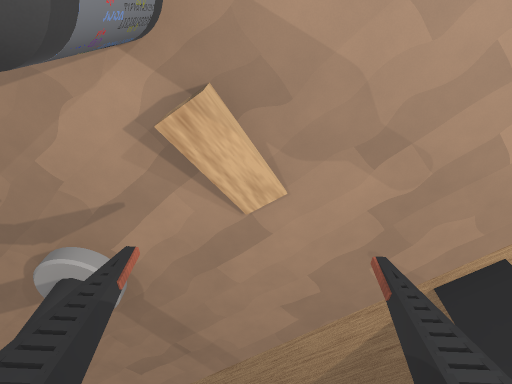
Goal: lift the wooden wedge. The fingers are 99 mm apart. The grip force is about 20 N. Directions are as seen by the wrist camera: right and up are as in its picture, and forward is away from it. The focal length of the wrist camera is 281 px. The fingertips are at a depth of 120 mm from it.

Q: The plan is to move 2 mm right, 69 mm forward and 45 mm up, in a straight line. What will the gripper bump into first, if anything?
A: Nothing

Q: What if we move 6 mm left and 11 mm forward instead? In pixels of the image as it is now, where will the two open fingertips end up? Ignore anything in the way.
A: [136, 245] and [348, 254]

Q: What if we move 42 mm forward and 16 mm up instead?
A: [169, 208] and [341, 214]
